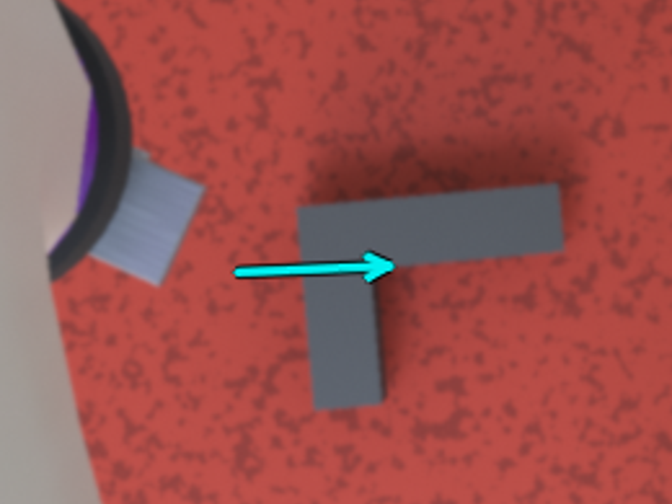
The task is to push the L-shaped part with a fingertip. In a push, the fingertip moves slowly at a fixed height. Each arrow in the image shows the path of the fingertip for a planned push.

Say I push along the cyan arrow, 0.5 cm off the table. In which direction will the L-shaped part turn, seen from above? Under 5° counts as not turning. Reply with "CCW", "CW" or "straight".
straight
